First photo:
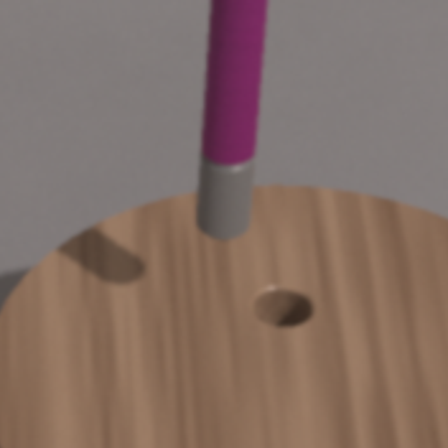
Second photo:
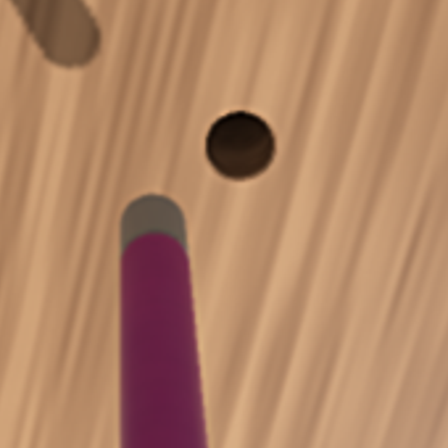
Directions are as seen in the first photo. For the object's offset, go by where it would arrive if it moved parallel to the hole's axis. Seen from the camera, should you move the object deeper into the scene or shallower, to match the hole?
Deeper

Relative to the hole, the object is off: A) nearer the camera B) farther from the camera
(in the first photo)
A

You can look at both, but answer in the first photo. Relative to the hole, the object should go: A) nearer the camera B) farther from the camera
B

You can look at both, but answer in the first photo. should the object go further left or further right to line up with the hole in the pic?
further right

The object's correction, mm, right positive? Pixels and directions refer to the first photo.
8.7 mm
